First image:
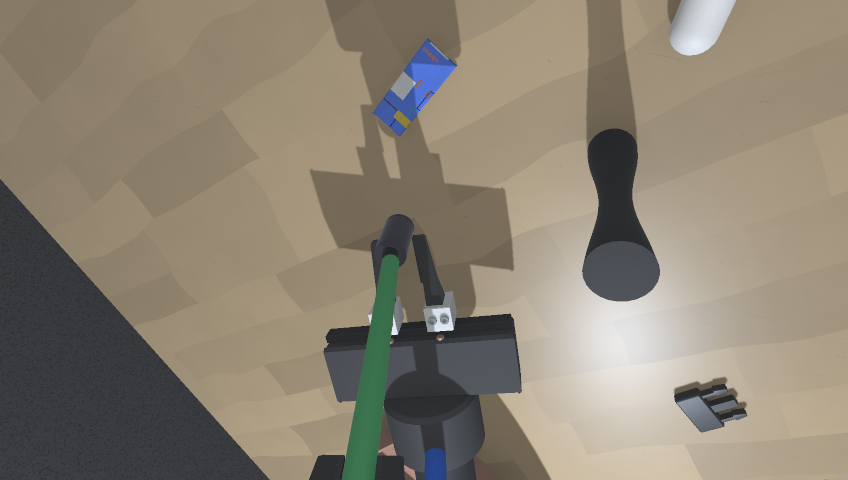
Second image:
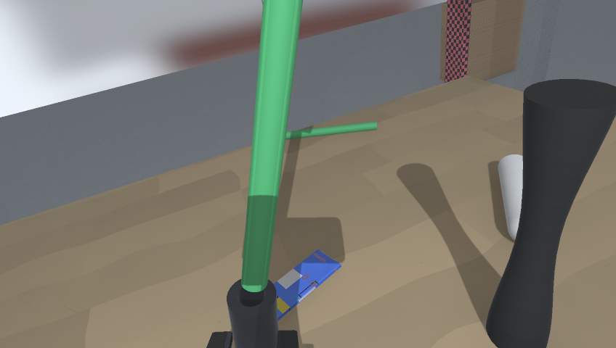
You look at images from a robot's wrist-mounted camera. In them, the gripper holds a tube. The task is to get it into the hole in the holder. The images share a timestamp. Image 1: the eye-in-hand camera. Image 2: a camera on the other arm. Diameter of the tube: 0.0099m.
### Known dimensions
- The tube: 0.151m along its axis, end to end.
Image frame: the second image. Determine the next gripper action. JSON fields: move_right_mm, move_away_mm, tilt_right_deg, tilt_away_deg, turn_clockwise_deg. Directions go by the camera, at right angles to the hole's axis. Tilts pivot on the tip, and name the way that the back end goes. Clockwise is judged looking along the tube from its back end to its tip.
{"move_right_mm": -1.5, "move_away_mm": 0.7, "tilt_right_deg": -9, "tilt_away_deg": -4, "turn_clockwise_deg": 0}
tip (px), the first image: (390, 262)
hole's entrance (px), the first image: (390, 254)
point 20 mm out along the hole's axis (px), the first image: (383, 273)
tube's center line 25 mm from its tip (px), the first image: (387, 283)
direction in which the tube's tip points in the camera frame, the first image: [0.00, -0.40, 0.92]
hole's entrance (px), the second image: (251, 295)
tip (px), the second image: (254, 282)
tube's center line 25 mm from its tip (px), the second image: (259, 228)
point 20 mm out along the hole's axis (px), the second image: (247, 258)
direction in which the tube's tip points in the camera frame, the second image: [-0.15, 0.88, 0.46]
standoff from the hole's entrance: 7.9 mm
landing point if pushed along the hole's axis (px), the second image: (255, 295)
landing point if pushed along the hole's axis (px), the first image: (393, 254)
